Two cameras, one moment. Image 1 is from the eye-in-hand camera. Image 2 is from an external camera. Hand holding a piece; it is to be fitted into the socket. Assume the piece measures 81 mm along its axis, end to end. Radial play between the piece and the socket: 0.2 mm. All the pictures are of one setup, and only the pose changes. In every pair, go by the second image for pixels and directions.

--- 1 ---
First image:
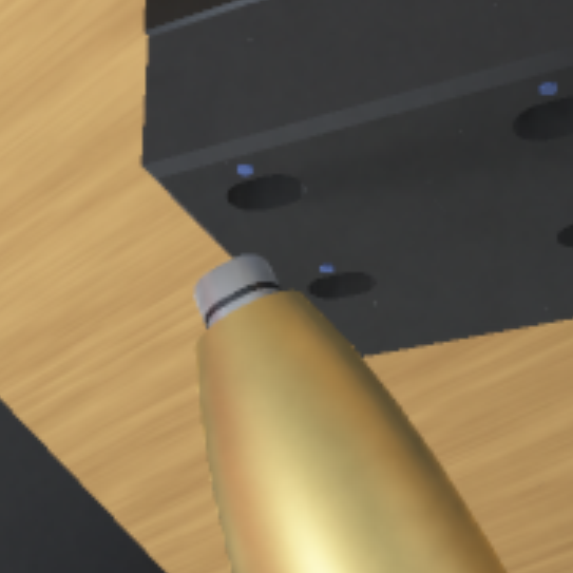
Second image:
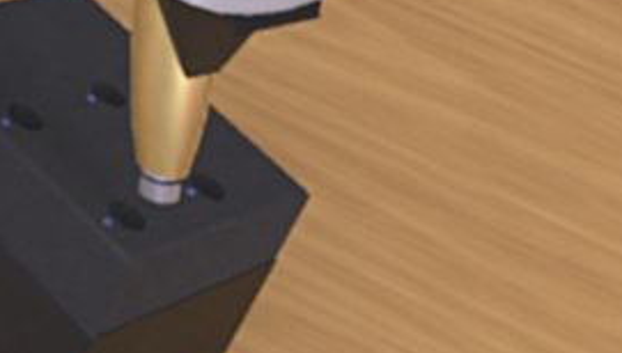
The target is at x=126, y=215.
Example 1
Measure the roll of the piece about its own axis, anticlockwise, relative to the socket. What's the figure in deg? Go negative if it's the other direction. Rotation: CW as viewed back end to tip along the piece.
-8

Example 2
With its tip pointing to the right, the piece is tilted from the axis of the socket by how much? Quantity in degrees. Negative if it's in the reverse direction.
19

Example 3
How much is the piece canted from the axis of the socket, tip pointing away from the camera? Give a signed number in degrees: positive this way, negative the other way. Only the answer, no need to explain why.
-11
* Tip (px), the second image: x=158, y=195

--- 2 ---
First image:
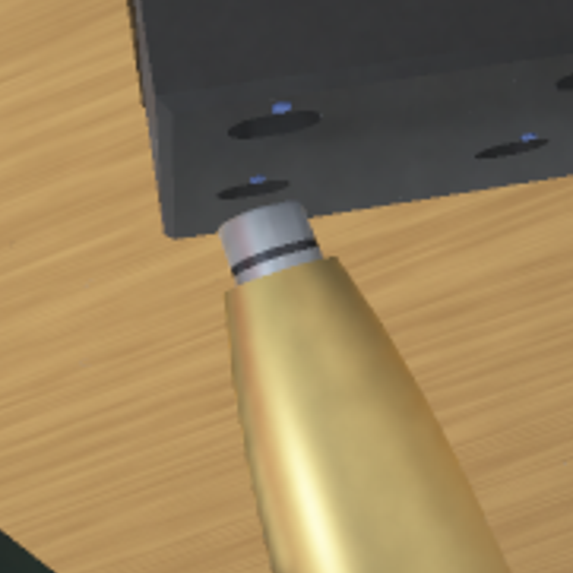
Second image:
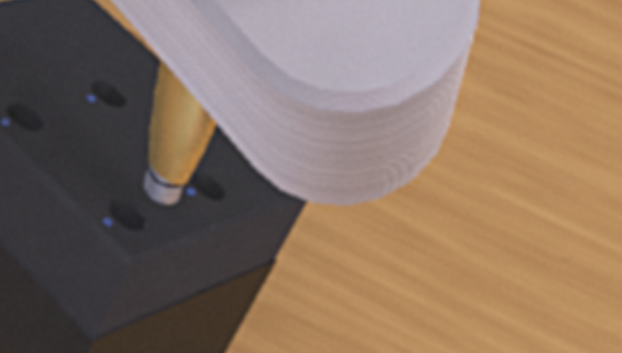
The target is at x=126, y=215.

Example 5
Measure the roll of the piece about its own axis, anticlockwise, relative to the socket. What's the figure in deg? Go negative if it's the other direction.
-28

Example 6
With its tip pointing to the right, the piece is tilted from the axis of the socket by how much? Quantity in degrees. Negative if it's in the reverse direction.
9

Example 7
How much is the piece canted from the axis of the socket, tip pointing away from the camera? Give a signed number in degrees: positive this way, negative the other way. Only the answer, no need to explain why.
-4
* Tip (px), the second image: x=161, y=192

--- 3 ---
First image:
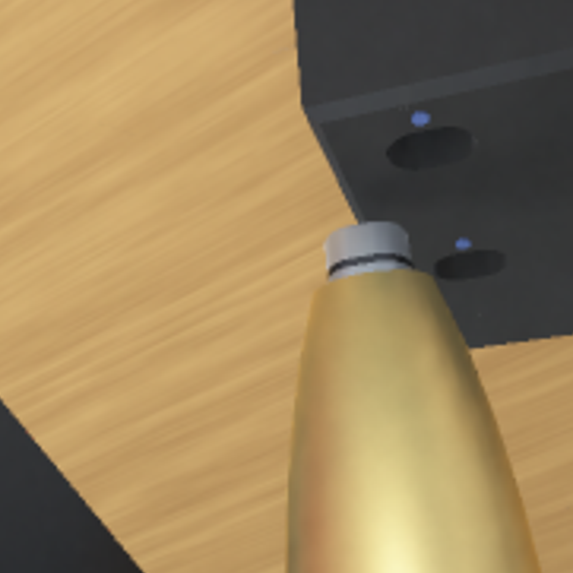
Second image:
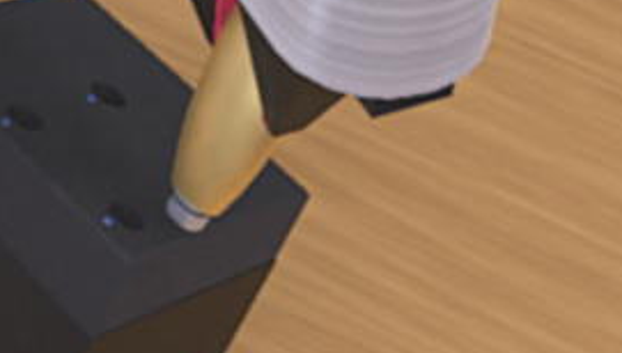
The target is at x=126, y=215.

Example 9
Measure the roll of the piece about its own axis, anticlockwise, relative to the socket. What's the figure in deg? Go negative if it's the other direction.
1

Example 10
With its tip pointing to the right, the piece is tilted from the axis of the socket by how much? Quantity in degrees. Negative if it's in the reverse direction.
0

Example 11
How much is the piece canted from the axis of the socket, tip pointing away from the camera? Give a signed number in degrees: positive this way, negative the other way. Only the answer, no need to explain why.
0
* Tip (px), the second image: x=185, y=216
